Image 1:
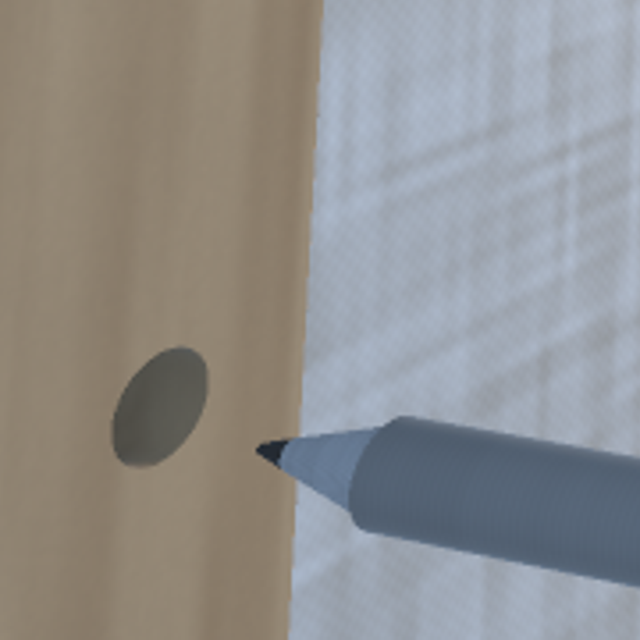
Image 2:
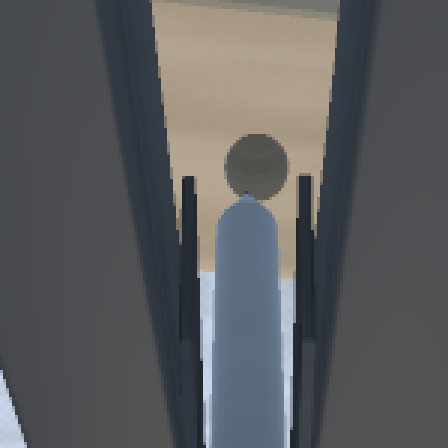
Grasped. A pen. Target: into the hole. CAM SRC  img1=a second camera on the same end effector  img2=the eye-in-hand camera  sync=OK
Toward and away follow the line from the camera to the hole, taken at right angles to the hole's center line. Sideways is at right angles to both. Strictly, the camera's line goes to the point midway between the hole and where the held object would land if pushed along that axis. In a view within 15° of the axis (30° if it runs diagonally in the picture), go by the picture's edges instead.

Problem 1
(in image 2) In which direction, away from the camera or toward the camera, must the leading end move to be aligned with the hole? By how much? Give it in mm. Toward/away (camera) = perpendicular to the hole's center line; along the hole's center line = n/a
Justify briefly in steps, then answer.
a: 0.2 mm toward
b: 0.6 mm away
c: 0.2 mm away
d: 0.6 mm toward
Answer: Image 2: leading end at (246, 194), hole at (256, 168)
Image 1: leading end at (260, 448), hole at (161, 407)
Let g be the gap along the axis, d the offset away from image 2's camera, and s the offset to the right in image 2
s ≈ -1.2 mm
In image 2 it looks 2.8 mm out along the axis: 0.33 g + 0.94 d + 0.01 s = 2.8
In image 1 it looks 7.4 mm out along the axis: 0.71 g + 0.58 d - 0.41 s = 7.4
Solving: g = 10.2 mm, d = -0.6 mm
Answer: b
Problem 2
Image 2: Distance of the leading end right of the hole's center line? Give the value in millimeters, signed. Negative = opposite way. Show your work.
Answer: Leading end at (246, 194), hole at (256, 168)
Gap along the axis ≈ 10.2 mm
Pushed straight in, it lands at (246, 163)
Its miss has a component of 9.8 px left
Scale that way ≈ 7.97 px/mm
Offset = 9.8 / 7.97 = 1.2 mm
Answer: -1.2
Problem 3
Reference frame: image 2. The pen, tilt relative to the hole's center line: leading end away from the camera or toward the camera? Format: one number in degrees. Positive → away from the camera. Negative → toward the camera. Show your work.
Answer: Leading end at (246, 194)
50 mm back along its center line: (247, 387)
If it were straight, that would be at (247, 387)
The difference has a component of 0.0 px toward the camera
At about 9.68 px/mm, that's 0.0 / 9.68 = 0.0 mm
Its back end leans asin(0.0 / 50) = 0° that way
Answer: 0
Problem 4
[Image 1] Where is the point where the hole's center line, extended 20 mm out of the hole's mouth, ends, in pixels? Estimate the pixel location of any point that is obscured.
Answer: (373, 446)
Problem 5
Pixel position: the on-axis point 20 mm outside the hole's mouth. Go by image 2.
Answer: (257, 232)
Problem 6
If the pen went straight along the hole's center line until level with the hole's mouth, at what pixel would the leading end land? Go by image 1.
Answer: (154, 428)
